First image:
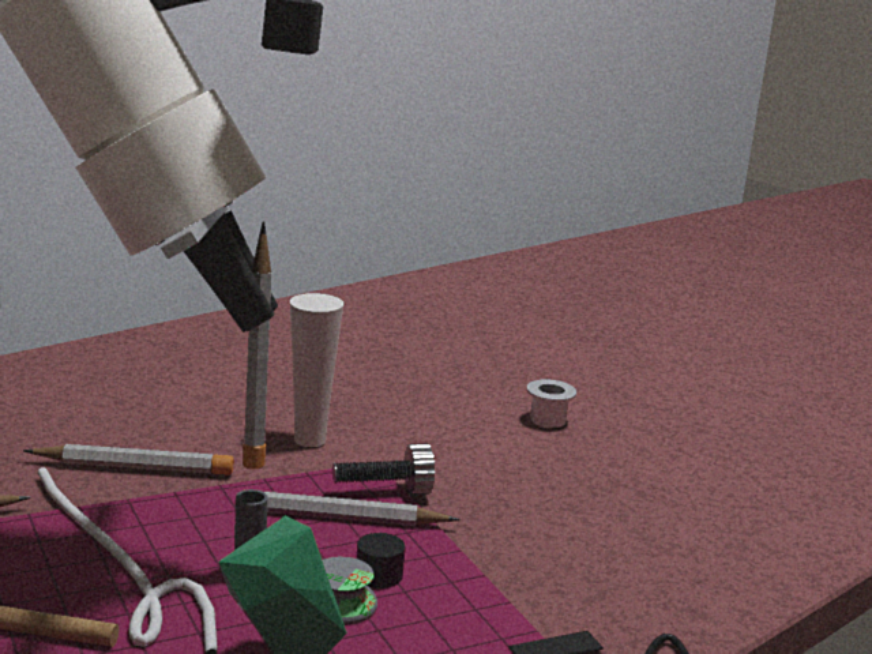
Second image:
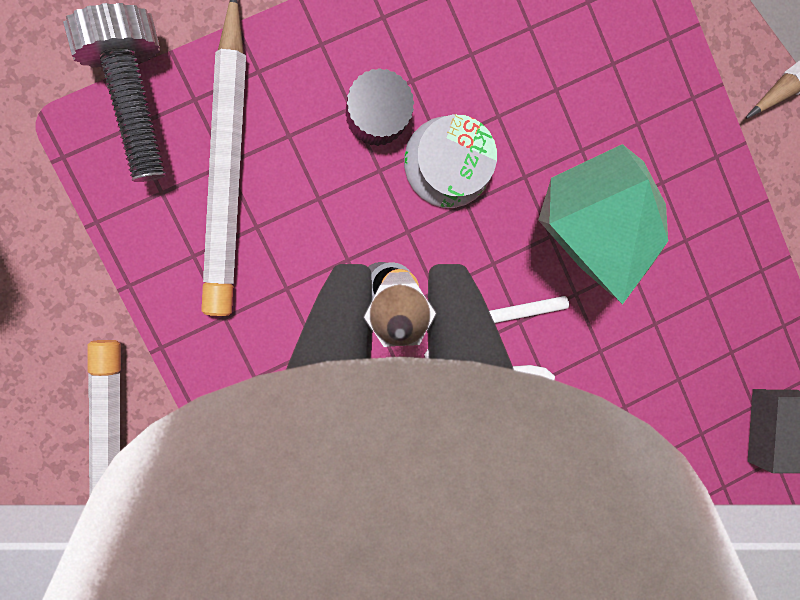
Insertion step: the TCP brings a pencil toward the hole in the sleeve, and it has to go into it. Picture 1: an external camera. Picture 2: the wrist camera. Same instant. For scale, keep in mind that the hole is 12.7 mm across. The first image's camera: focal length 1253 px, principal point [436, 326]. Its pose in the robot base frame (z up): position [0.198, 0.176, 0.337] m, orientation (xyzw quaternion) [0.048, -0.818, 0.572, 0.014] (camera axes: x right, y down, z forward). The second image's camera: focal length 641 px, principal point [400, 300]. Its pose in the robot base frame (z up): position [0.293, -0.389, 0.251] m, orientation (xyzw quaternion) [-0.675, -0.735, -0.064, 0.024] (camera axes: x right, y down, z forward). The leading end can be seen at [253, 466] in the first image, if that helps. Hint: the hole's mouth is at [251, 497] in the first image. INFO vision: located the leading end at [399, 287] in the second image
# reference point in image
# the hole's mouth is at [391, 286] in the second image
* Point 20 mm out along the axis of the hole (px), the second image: [398, 289]
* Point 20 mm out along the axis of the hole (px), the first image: [252, 460]
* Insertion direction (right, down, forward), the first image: [-0.08, 0.94, 0.34]
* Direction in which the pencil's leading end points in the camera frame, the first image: [-0.07, 0.97, 0.23]
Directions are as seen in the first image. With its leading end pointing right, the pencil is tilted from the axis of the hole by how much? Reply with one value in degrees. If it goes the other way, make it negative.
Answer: 0
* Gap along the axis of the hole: 1.71 cm
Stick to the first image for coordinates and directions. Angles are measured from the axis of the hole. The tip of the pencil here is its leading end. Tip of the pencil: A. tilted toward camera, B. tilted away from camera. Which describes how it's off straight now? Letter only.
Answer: A
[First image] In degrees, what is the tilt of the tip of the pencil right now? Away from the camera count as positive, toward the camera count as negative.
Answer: -7°
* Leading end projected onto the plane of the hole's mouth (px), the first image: [252, 497]
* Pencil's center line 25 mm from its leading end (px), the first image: [255, 416]
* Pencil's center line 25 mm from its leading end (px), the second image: [399, 291]
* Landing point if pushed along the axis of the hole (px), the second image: [393, 284]
